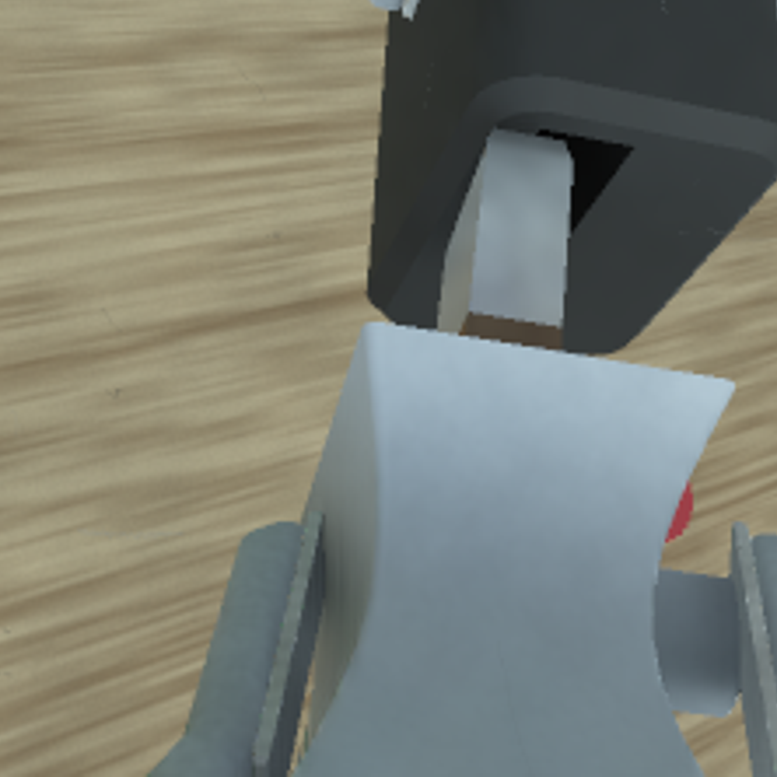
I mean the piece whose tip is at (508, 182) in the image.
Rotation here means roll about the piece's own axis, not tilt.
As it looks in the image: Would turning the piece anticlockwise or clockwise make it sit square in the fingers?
Anticlockwise
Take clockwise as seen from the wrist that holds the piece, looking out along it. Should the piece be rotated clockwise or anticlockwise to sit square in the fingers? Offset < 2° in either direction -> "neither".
Anticlockwise
